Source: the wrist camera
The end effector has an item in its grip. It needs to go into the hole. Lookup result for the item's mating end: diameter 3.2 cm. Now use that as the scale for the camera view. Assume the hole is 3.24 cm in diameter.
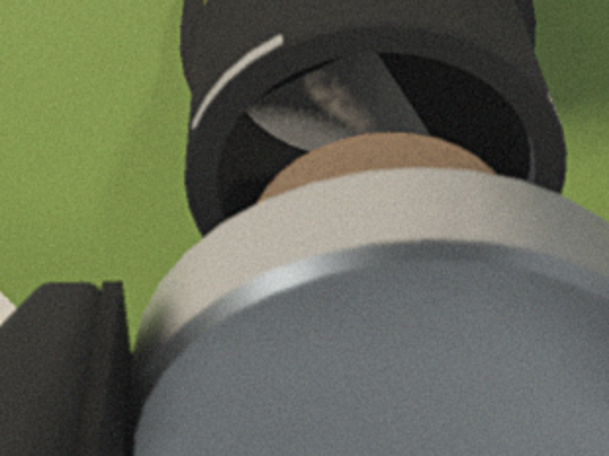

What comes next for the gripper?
It's lined up and straight, so guide it straight in.
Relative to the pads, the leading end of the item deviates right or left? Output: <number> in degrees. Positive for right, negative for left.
0
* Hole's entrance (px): (375, 183)
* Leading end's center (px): (382, 237)
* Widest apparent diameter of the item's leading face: 265 px
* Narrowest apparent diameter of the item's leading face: 195 px
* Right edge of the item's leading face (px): (514, 221)
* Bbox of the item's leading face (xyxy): [251, 133, 515, 328]
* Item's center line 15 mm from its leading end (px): (399, 362)
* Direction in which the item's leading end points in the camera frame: [-0.01, -0.51, 0.86]
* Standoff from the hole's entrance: 7.7 mm
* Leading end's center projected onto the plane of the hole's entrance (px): (375, 183)
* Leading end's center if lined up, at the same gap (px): (382, 237)
